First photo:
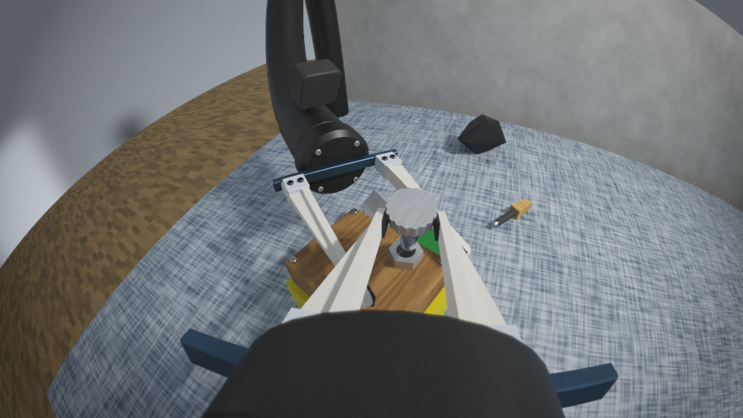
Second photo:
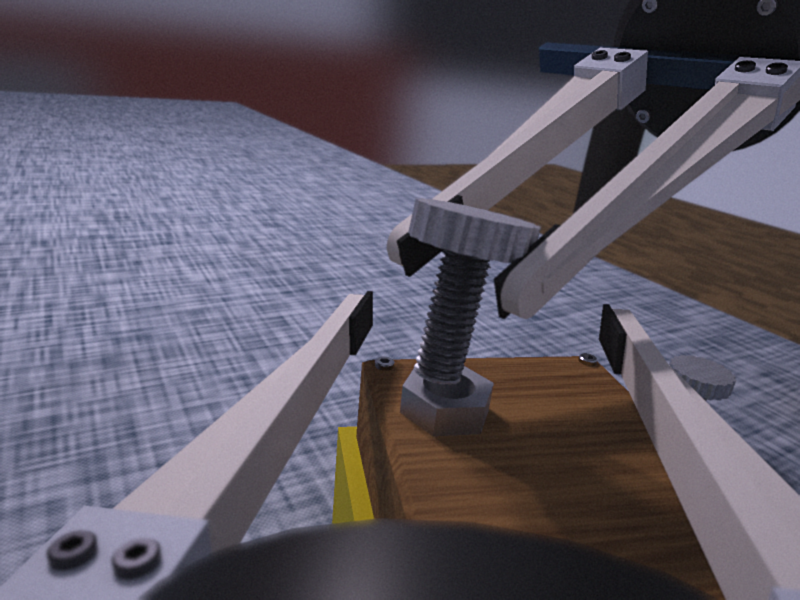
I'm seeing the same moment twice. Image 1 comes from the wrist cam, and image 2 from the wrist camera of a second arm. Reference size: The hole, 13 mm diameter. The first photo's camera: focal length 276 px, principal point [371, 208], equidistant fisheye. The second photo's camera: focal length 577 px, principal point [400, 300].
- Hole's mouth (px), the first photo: [406, 250]
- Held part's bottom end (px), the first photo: [408, 243]
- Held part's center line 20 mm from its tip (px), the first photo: [410, 227]
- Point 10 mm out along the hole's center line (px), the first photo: [406, 240]
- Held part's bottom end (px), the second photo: [437, 375]
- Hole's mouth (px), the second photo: [449, 384]
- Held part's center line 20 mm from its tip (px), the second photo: [456, 296]
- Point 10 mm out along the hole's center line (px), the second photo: [454, 348]
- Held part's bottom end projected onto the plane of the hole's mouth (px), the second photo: [435, 385]
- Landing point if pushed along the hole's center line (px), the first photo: [408, 246]
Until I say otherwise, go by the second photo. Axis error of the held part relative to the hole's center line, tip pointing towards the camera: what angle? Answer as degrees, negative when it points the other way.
9.2
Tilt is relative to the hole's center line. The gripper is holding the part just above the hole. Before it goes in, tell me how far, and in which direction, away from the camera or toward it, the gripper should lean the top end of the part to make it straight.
9.2 degrees, toward the camera
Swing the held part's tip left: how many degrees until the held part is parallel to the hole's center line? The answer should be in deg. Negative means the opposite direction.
-5.9
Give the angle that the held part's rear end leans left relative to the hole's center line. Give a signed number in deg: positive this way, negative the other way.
-5.9
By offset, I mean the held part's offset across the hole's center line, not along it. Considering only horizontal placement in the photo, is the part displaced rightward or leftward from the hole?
It's displaced leftward.
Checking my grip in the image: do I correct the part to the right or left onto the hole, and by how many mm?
Right, 3.2 mm
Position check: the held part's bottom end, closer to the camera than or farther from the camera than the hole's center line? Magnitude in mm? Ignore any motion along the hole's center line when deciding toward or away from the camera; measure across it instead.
1.7 mm closer
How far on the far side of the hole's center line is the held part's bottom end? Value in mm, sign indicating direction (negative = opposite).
-1.7
